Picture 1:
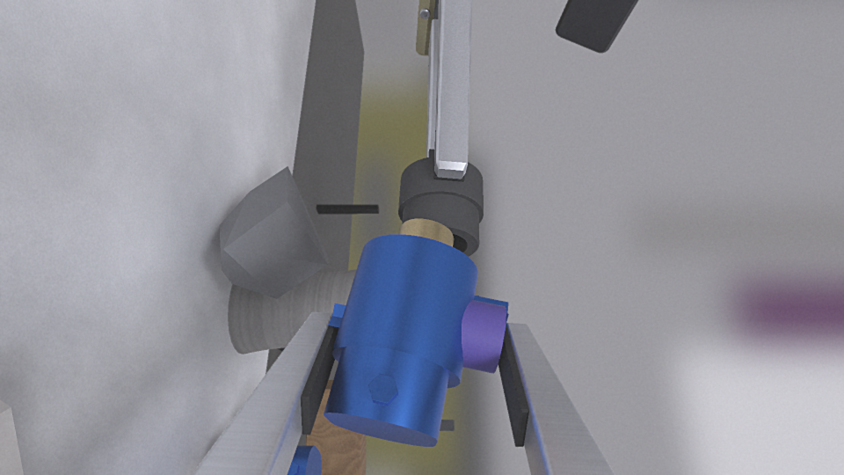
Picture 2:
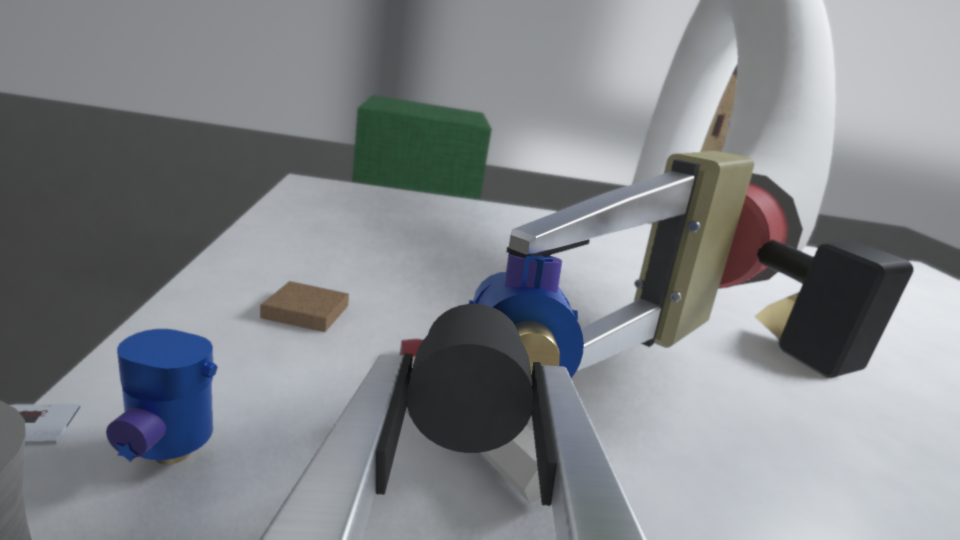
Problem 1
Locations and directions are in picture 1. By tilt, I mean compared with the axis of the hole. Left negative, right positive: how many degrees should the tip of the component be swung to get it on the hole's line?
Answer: -9°
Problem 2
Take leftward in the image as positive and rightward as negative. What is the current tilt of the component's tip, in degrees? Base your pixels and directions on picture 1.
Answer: -9°
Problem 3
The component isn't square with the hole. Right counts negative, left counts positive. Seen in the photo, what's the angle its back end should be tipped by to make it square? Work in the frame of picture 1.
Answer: -9°
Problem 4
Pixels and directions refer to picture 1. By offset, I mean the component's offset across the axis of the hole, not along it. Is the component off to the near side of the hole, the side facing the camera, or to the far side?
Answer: near
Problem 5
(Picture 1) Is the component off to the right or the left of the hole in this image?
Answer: The left
